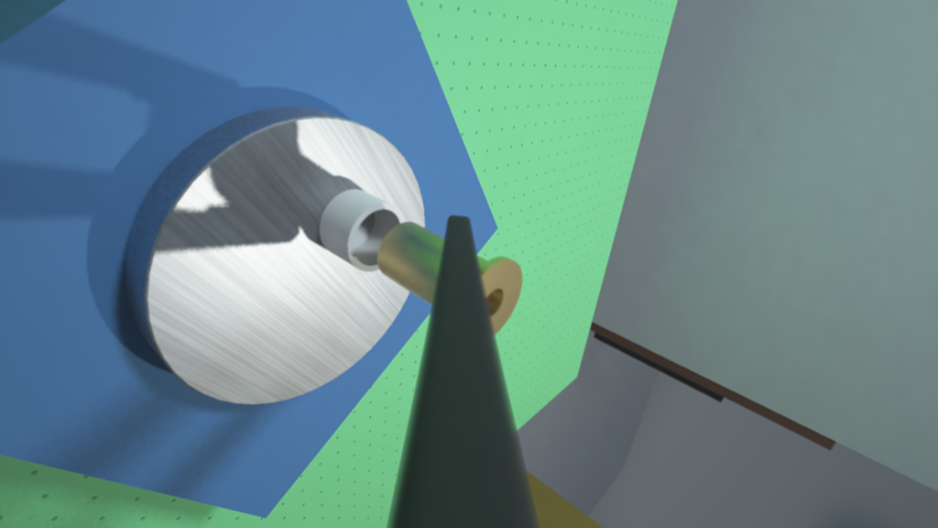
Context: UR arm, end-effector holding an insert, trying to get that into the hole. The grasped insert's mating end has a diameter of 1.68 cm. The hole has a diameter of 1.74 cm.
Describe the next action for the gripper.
It's lined up and straight, so slide it straight in.

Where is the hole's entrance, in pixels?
[378, 237]

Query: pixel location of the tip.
[401, 250]

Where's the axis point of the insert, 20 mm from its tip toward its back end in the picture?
[453, 280]

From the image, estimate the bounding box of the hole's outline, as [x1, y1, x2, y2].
[353, 209, 400, 265]

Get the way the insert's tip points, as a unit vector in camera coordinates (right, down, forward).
[-0.73, -0.40, 0.56]

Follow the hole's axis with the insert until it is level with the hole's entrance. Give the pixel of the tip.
[378, 237]

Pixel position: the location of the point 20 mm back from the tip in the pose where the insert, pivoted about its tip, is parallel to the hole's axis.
[454, 278]

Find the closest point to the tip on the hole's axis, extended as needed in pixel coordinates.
[401, 250]
